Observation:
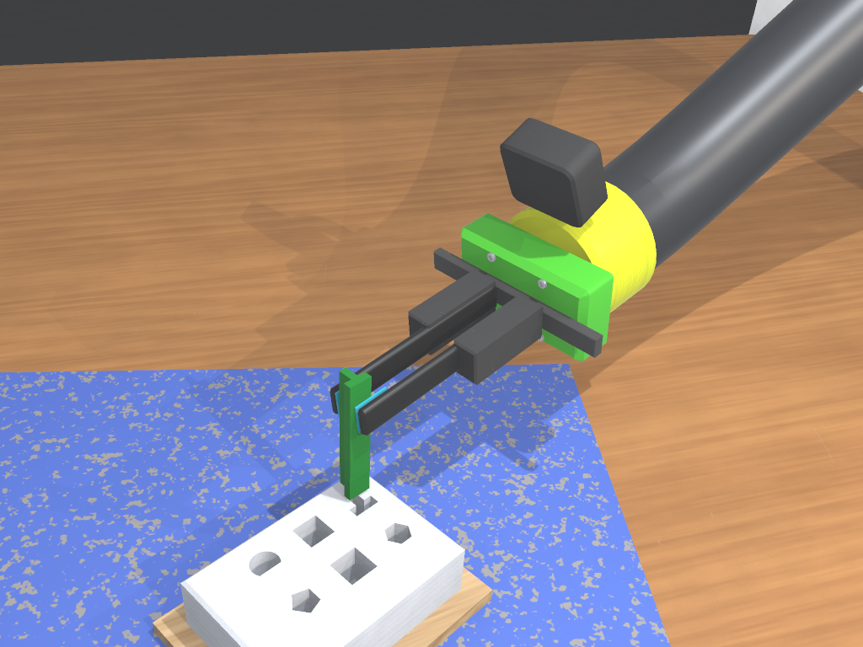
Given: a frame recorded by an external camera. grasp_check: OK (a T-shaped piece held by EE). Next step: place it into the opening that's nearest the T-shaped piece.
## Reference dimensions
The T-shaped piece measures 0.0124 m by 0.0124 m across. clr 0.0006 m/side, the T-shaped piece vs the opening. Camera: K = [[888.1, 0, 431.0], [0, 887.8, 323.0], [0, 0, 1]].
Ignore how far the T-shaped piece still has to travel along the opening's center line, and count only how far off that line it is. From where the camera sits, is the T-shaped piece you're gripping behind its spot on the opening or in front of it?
Behind
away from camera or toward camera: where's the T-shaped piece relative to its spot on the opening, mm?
away from camera, 7 mm
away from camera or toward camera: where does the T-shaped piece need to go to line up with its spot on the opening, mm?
toward camera, 7 mm
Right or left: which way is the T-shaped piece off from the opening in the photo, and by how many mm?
Left, 3 mm
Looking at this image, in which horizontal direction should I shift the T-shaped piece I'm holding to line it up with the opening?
To the right.
